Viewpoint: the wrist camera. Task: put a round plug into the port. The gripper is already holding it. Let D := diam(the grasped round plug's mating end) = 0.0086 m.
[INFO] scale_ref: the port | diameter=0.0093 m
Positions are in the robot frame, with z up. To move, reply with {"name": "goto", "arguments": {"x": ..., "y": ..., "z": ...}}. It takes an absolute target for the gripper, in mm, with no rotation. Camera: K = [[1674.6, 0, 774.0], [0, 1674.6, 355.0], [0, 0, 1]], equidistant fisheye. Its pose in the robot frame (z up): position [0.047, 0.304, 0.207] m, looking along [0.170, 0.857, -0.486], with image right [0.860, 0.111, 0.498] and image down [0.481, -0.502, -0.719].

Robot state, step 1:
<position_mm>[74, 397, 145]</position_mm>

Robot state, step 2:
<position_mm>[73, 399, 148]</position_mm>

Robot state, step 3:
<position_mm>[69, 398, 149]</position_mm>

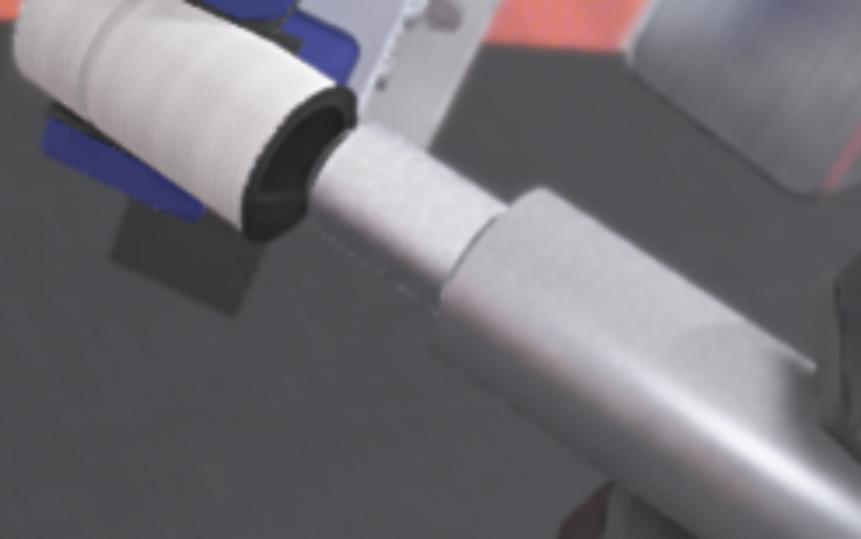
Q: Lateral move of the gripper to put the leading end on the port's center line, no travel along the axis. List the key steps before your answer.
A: Now at [69, 398, 149]
Move by [-1, -2, 0]
x: 69 - 1 = 68
y: 398 - 2 = 396
z: 149 + 0 = 149
Answer: {"name": "goto", "arguments": {"x": 68, "y": 396, "z": 149}}
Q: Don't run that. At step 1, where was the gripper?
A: [74, 397, 145]
